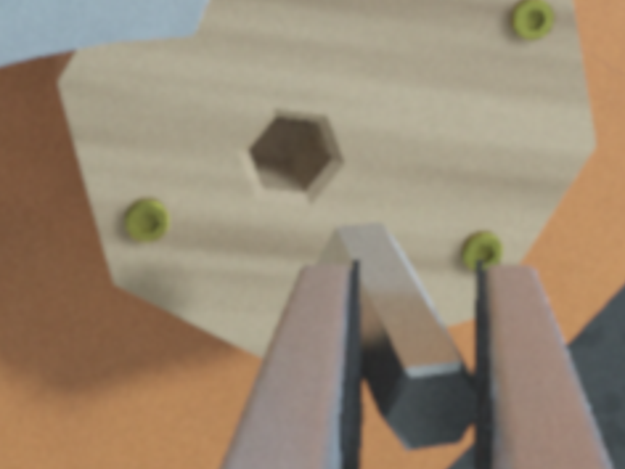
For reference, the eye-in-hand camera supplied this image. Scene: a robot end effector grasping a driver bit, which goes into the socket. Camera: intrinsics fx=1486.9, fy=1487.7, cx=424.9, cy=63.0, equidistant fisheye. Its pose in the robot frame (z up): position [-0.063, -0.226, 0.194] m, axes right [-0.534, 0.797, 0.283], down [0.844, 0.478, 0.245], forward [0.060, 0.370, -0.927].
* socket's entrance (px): (292, 157)

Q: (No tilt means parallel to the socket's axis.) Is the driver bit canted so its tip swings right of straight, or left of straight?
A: Right

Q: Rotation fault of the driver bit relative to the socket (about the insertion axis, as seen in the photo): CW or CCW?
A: CCW

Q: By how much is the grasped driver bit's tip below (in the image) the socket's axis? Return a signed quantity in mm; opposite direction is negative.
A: 5

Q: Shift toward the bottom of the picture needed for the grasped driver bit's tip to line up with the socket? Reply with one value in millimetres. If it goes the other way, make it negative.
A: -5
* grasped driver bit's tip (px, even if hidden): (358, 258)
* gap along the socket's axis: 21 mm
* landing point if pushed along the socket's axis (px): (315, 193)

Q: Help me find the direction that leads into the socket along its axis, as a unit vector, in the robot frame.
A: [0.00, 0.00, -1.00]

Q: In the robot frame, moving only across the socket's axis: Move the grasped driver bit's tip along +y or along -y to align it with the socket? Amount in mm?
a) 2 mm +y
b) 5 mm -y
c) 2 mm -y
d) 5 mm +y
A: b
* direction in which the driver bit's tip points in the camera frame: [-0.24, -0.29, 0.92]
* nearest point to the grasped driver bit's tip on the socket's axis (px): (333, 219)
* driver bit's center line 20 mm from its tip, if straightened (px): (410, 335)
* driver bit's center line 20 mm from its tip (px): (402, 345)
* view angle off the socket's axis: 21.3°

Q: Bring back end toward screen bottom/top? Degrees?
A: Toward screen top, 2.6°

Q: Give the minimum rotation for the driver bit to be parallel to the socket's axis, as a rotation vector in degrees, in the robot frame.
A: [0, -3, 0]
